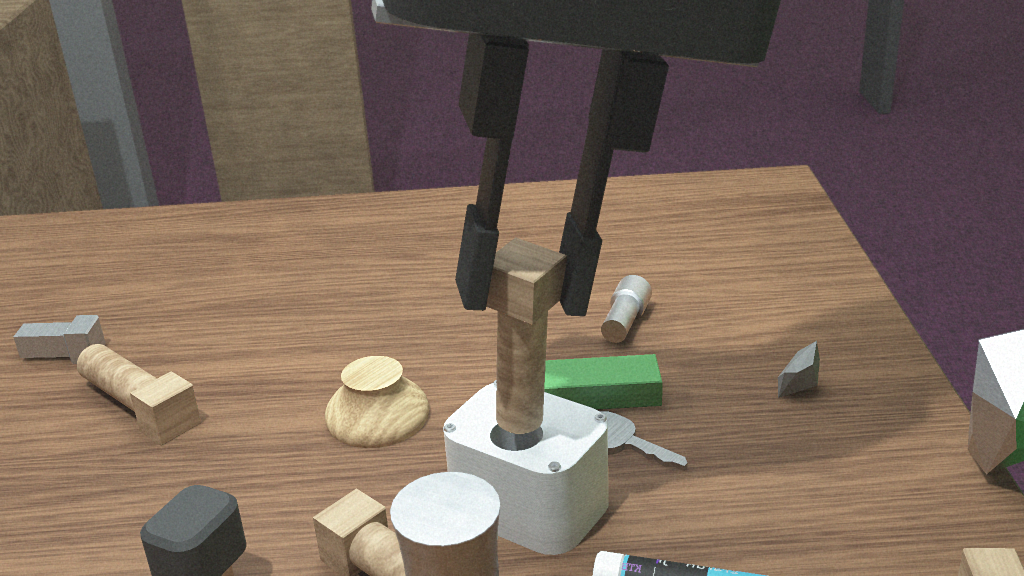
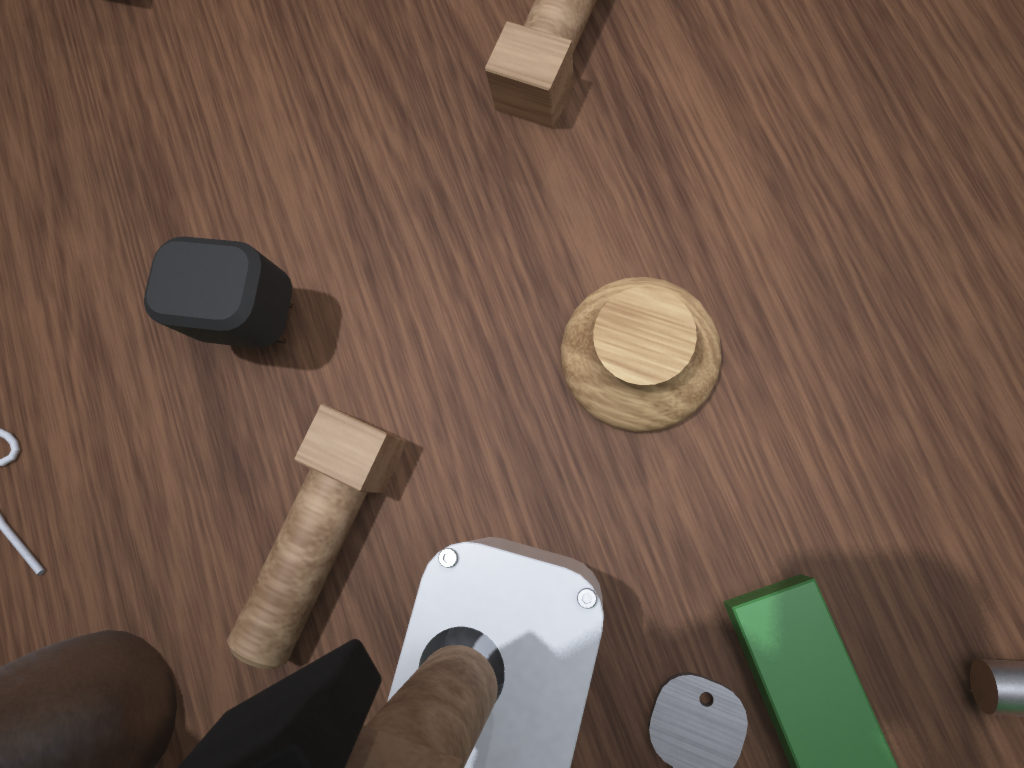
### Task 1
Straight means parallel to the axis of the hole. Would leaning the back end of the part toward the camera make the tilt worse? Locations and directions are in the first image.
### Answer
Yes
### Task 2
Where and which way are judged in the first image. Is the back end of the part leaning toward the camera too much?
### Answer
Yes
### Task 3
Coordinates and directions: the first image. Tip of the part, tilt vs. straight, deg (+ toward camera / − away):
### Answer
-3°
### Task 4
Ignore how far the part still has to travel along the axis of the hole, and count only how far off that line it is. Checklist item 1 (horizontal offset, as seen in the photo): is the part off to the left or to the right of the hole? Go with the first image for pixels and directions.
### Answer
Right
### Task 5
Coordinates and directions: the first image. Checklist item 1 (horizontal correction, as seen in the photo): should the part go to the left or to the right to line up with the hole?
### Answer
Left
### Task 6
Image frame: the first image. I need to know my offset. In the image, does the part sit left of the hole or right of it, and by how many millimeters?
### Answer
Right of it, 1.4 mm
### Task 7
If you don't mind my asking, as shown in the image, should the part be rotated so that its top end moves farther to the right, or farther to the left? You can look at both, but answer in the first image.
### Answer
Its top end should move 4° farther to the left.
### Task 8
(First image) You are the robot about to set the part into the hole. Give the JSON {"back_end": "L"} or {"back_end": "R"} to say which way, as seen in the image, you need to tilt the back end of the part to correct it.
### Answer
{"back_end": "L"}
